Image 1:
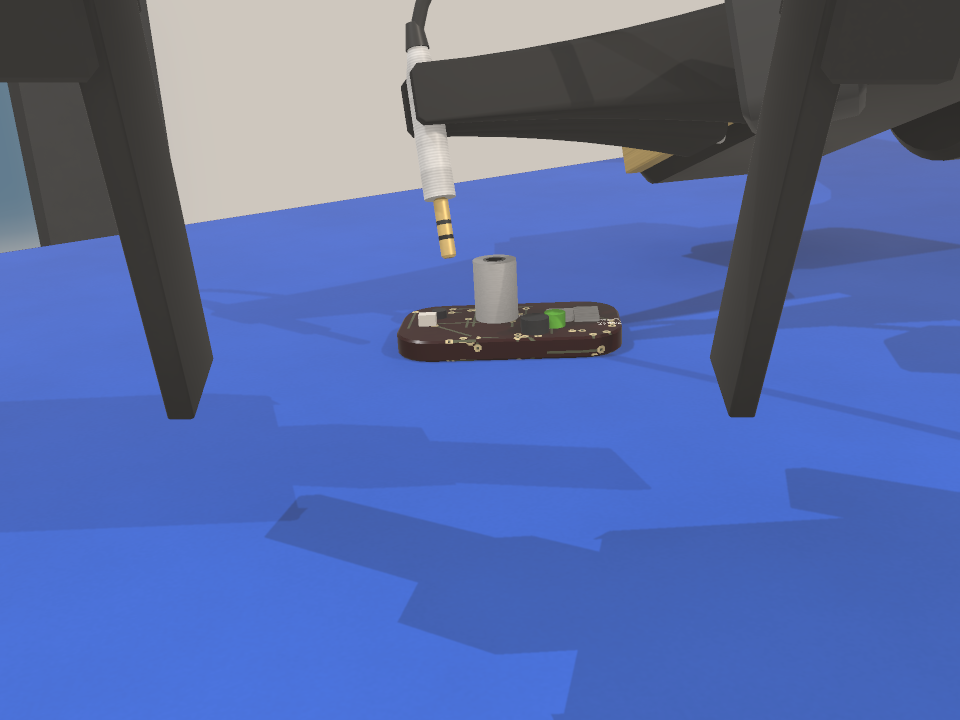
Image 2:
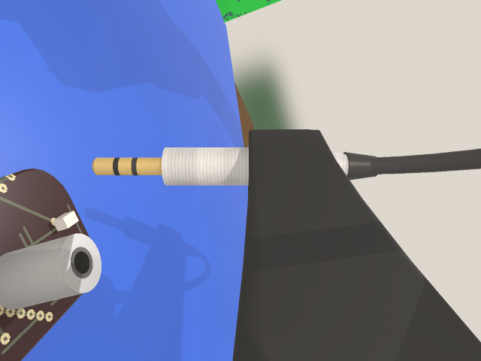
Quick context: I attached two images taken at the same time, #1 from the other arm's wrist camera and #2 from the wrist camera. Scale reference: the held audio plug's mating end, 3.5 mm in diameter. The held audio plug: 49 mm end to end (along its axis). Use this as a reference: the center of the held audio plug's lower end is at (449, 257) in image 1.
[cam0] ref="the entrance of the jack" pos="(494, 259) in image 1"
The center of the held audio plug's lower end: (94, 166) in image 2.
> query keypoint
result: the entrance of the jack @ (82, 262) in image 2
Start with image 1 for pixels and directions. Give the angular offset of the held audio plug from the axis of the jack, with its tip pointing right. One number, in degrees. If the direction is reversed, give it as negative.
5
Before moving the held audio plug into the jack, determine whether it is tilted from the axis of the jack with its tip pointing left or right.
Right
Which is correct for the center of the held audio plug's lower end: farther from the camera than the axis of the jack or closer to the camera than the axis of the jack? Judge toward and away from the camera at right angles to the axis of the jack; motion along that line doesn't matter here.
Closer
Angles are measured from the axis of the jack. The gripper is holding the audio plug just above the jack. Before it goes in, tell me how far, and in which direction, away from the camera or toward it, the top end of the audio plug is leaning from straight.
19 degrees, away from the camera
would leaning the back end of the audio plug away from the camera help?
no
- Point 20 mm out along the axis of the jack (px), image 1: (490, 178)
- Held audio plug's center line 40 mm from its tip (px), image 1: (423, 87)
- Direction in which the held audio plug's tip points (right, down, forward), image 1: [0.15, 0.99, 0.00]
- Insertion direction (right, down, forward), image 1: [0.05, 0.94, 0.32]
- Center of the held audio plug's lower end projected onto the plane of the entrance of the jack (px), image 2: (76, 172)
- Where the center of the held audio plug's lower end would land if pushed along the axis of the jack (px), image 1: (450, 275)
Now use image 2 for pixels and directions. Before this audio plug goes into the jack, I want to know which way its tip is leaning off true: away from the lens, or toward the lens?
Toward the lens
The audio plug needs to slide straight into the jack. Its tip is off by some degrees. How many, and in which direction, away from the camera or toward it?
11 degrees, toward the camera.
